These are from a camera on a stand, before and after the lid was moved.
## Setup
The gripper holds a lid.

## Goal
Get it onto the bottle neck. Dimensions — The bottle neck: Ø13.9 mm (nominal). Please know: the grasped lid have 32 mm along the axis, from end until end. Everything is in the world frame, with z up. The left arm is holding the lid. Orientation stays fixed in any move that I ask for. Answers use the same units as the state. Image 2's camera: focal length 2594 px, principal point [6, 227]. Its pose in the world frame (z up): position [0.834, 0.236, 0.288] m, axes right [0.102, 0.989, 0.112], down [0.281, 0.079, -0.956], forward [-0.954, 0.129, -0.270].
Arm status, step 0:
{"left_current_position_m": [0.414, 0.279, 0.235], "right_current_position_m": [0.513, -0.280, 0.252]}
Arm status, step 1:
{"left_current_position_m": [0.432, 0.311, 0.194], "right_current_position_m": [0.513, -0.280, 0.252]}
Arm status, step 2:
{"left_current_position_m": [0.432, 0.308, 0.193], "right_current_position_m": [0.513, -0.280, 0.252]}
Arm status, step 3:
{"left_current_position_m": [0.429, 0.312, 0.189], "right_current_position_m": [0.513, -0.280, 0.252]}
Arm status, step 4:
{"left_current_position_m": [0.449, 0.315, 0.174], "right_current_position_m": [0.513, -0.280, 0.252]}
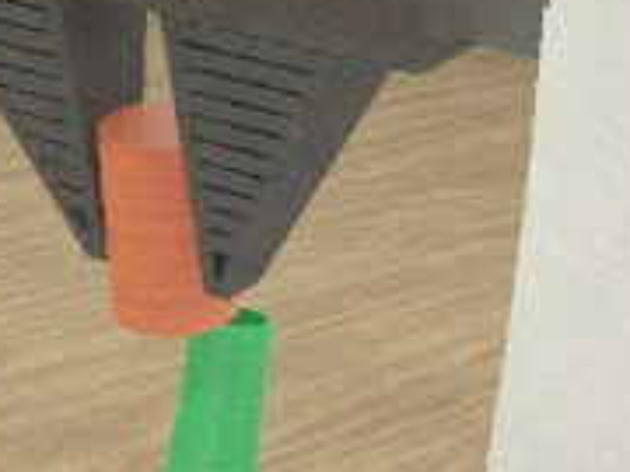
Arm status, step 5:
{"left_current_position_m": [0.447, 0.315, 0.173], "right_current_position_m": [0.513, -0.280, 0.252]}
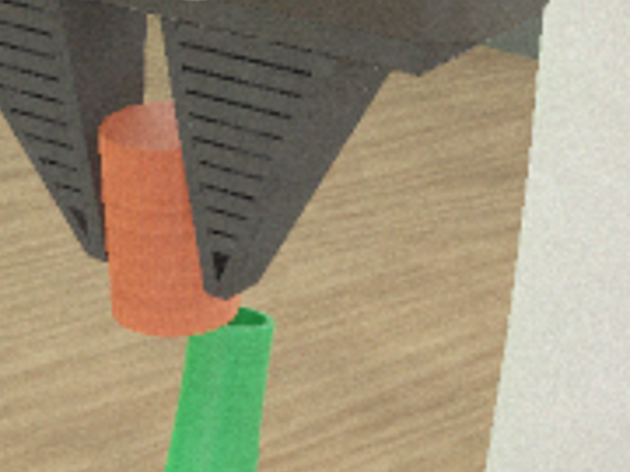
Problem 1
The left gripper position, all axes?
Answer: [0.447, 0.315, 0.173]
